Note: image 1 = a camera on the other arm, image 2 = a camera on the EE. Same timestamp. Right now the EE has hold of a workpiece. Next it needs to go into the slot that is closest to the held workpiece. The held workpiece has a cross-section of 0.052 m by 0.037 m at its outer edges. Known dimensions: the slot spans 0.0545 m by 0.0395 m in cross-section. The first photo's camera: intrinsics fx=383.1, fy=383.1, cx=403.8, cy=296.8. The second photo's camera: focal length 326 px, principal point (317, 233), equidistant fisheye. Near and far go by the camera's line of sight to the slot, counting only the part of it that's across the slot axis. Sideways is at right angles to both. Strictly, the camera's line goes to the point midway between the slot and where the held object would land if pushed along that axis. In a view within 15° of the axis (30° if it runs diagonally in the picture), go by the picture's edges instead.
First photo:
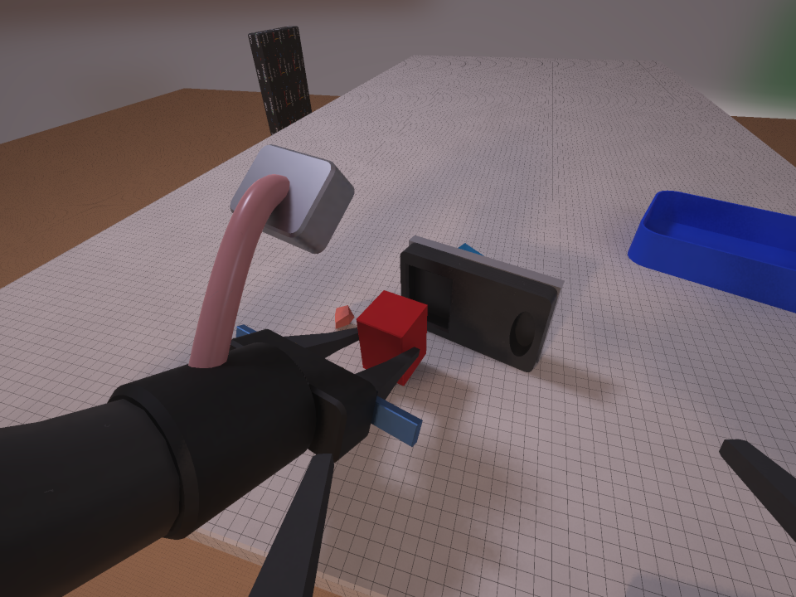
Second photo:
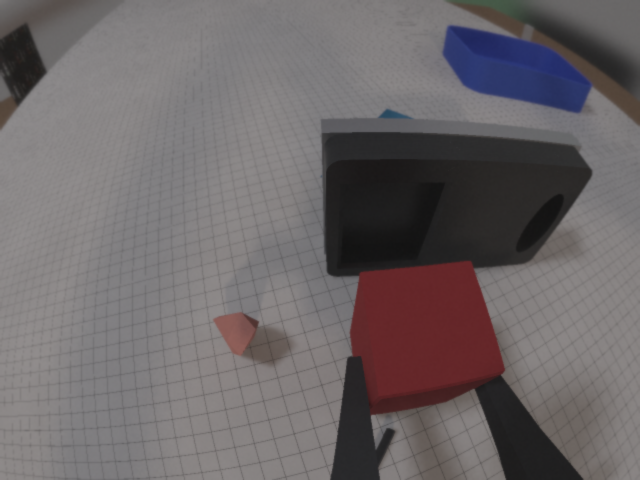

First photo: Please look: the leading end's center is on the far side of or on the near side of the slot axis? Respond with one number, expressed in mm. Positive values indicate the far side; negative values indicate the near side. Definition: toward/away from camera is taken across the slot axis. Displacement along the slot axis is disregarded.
-1
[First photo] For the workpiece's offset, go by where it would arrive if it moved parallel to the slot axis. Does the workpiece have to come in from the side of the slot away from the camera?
No
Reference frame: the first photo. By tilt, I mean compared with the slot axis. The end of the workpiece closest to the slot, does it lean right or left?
It leans left.
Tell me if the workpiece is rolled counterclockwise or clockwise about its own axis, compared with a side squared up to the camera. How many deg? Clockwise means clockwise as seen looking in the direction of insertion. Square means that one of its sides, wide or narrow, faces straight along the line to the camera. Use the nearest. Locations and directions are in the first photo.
counterclockwise, 28°
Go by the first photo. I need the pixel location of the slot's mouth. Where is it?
(427, 299)
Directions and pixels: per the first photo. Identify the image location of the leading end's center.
(406, 322)
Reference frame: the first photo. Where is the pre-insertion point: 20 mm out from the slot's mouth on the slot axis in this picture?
(415, 312)
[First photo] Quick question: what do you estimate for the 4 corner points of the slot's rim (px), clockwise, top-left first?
(407, 266), (450, 280), (446, 330), (408, 315)
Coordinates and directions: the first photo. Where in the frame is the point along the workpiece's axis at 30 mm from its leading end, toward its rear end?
(386, 347)
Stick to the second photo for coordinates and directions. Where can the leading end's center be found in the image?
(402, 301)
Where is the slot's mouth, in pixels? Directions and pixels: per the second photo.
(388, 231)
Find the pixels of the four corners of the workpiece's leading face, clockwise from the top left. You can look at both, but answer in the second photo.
(361, 271), (467, 260), (428, 320), (351, 330)
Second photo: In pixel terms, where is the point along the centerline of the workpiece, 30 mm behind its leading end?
(417, 379)
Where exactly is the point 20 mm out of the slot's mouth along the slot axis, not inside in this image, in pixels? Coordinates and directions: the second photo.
(395, 271)
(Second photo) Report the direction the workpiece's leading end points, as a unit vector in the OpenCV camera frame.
[-0.08, -0.79, 0.60]
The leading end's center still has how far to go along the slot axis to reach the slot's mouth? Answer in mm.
34 mm
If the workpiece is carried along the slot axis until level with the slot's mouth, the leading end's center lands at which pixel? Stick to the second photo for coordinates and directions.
(388, 229)
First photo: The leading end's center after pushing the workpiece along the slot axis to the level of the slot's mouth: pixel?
(427, 298)
